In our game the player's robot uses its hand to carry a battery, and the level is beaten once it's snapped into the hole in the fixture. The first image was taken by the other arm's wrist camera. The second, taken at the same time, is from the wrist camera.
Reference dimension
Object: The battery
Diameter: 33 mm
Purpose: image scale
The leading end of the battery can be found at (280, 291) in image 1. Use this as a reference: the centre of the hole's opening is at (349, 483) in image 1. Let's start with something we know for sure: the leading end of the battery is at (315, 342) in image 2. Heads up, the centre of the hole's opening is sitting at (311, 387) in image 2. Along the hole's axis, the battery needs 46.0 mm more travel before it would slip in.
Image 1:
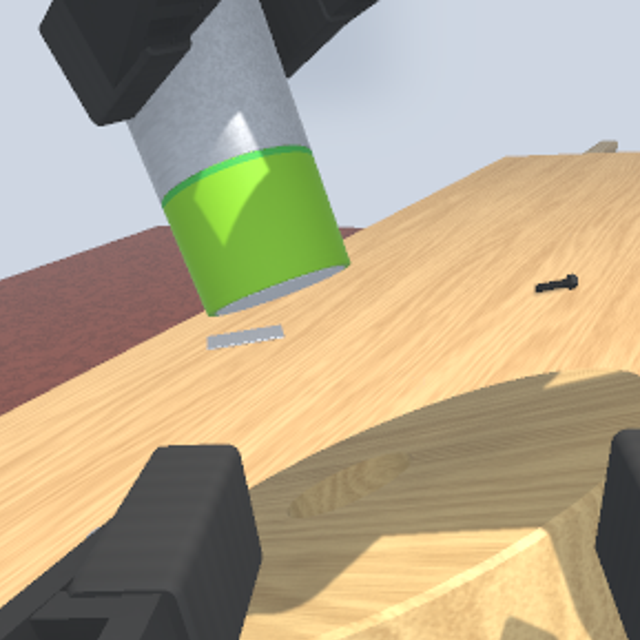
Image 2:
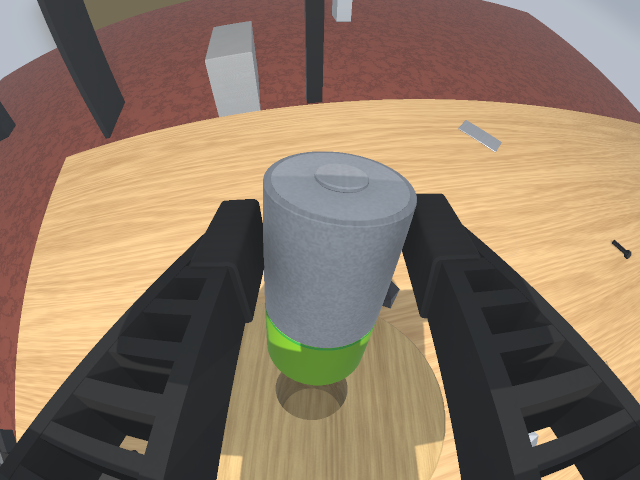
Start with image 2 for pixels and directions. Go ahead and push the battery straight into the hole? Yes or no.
No. Swing the battery's rear end 4.4° left, pivoting on its tip. Shift the battery 0.001 m left and 0.005 m away from the camera. Then slide it straight in.
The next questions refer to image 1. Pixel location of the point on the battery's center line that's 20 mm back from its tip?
(243, 195)
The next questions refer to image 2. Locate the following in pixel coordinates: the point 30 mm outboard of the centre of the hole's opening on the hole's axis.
(311, 354)
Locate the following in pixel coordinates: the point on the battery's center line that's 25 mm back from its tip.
(323, 294)
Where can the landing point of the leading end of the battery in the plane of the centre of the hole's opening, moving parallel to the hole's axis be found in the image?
(314, 396)
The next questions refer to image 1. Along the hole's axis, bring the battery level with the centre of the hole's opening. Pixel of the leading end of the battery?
(366, 478)
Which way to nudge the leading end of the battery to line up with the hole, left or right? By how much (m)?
0.004 m left
